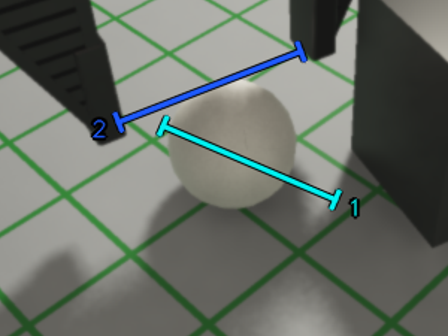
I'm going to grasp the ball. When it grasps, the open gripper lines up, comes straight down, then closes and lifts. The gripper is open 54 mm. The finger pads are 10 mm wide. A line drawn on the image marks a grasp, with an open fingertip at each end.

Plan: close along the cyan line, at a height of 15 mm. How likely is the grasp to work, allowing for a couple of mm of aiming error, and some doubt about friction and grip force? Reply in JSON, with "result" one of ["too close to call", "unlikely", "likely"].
{"result": "likely"}
